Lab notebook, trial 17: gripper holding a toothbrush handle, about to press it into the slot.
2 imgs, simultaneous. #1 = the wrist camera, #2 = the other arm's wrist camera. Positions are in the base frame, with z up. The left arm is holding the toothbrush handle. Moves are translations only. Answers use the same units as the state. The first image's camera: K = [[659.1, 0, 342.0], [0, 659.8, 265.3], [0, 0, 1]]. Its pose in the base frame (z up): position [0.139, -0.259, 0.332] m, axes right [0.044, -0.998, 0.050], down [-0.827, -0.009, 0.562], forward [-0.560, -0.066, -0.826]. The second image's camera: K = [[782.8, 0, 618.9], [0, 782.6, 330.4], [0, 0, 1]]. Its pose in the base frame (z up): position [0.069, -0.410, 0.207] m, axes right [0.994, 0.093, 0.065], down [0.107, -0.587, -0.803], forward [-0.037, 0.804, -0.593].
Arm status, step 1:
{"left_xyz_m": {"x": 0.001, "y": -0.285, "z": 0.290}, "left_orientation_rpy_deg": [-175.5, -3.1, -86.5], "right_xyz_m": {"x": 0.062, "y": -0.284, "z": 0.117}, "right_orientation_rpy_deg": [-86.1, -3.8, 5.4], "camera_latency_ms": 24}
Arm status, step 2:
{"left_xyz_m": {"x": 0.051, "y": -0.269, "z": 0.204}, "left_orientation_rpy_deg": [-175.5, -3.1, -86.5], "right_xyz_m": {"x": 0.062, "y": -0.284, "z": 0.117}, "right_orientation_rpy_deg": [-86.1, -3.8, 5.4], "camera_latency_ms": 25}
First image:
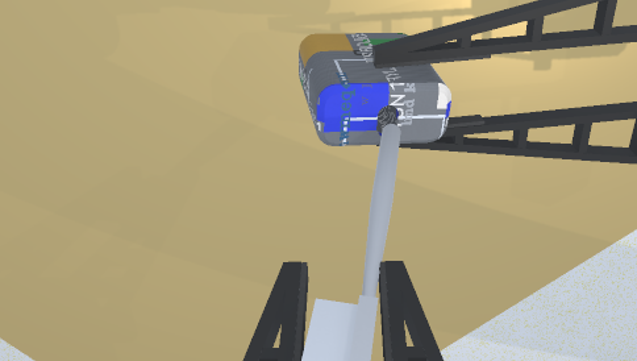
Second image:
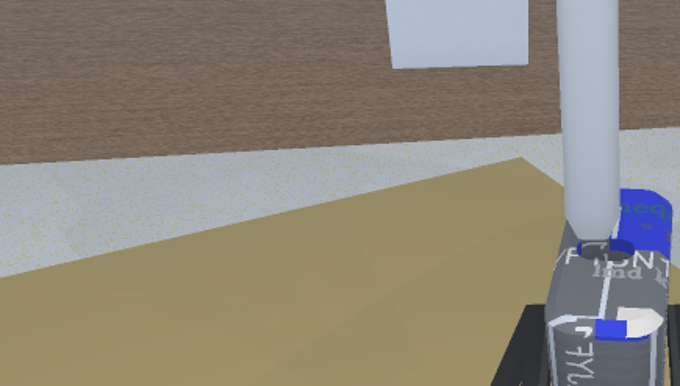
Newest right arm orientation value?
[-86.1, -3.8, 5.4]

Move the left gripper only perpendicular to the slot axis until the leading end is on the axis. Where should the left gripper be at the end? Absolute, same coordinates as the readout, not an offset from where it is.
{"x": 0.053, "y": -0.268, "z": 0.204}

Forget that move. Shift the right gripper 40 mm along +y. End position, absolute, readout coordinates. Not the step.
{"x": 0.062, "y": -0.244, "z": 0.117}
